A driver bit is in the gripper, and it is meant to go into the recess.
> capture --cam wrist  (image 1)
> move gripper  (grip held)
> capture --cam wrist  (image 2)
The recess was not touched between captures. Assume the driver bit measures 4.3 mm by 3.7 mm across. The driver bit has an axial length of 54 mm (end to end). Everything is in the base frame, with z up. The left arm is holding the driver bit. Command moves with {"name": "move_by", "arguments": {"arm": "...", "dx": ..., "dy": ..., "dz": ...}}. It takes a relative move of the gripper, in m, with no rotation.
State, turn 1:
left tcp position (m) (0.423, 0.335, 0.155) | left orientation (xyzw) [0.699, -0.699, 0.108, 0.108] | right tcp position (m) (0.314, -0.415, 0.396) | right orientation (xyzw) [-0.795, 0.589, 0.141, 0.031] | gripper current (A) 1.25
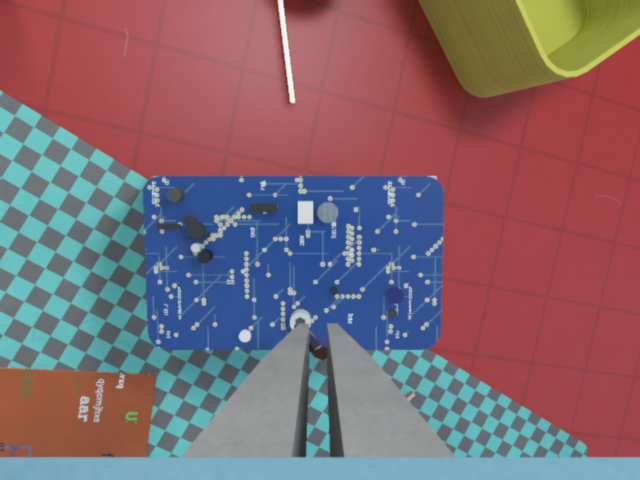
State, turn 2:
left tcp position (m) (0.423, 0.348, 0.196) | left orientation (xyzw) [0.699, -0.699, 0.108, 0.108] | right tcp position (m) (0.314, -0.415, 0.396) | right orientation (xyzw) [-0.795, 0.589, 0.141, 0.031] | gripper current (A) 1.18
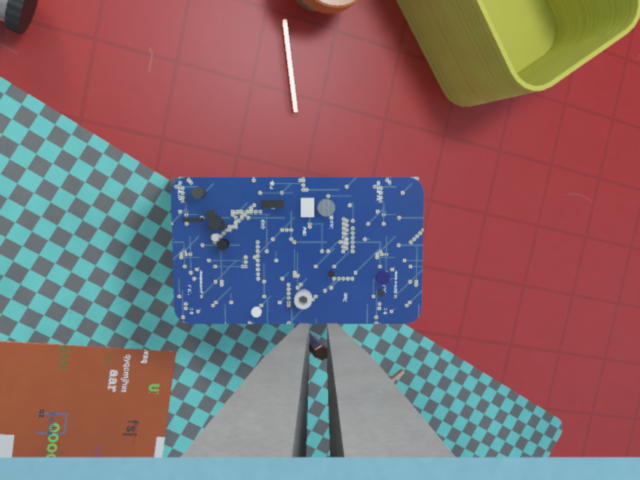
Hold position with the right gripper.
{"name": "move_by", "arguments": {"arm": "right", "dx": 0.000, "dy": 0.000, "dz": 0.000}}

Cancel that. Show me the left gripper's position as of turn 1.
(0.423, 0.335, 0.155)

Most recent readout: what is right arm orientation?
[-0.795, 0.589, 0.141, 0.031]
